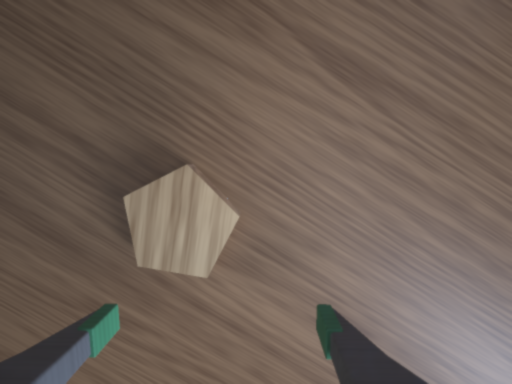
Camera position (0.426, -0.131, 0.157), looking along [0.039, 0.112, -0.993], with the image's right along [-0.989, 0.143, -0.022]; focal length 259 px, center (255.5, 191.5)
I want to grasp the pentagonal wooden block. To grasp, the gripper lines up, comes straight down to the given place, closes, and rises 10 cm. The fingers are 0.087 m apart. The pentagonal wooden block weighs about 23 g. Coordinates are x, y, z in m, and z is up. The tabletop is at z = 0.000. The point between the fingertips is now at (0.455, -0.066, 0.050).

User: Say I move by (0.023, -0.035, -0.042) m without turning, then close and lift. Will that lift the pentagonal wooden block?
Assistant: Yes

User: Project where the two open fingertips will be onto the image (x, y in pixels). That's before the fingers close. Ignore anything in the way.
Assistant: (108, 224) and (254, 224)

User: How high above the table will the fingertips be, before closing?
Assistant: 0.008 m
